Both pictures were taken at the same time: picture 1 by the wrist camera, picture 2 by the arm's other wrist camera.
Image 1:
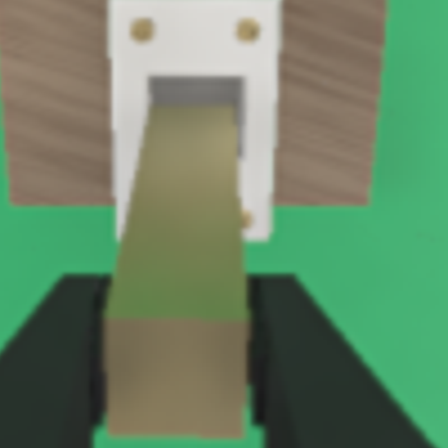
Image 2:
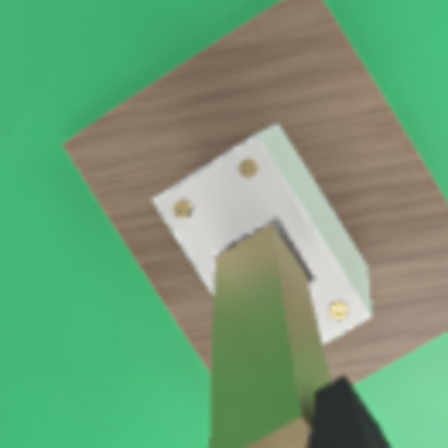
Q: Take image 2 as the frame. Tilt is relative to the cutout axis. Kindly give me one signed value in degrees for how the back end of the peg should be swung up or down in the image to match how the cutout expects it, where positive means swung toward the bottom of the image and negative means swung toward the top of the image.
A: -9.6°
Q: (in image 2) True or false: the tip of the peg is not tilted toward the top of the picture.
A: False
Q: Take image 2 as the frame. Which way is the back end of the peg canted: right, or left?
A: It's canted right.
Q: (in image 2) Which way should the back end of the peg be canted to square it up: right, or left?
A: It should be canted left.
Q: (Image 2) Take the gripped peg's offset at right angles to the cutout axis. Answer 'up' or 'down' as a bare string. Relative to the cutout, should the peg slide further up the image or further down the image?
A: down
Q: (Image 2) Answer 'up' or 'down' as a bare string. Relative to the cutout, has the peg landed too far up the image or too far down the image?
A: up
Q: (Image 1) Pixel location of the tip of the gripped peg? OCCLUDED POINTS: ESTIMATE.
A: (191, 145)
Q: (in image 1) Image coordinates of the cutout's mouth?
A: (196, 119)
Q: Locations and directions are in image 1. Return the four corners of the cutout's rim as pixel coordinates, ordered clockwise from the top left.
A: (148, 77), (244, 77), (242, 159), (149, 159)
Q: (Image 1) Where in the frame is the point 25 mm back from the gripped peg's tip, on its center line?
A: (188, 198)
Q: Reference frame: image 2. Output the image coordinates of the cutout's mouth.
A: (264, 267)
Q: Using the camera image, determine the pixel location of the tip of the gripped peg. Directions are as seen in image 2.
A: (261, 266)
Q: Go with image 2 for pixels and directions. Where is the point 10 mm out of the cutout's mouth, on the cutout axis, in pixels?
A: (259, 277)
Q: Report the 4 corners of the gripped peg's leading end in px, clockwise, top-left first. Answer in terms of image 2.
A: (215, 257), (271, 223), (306, 275), (251, 308)
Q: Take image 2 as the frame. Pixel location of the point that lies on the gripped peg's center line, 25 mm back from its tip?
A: (266, 315)
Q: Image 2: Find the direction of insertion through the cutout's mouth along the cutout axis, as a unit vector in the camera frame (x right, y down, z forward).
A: [0.08, -0.18, 0.98]
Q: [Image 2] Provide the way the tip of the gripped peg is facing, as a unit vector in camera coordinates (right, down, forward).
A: [-0.07, -0.34, 0.94]
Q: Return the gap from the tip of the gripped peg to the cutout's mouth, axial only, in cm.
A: 0.7
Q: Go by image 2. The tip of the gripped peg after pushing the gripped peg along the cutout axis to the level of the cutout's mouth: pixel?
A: (264, 260)
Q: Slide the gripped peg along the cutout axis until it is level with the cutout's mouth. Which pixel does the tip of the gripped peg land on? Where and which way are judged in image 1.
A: (191, 125)
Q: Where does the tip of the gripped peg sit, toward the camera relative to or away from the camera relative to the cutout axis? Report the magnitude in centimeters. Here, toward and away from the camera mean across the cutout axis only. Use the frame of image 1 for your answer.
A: 0.1 cm away
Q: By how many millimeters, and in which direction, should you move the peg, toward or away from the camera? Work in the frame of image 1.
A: 1 mm toward the camera
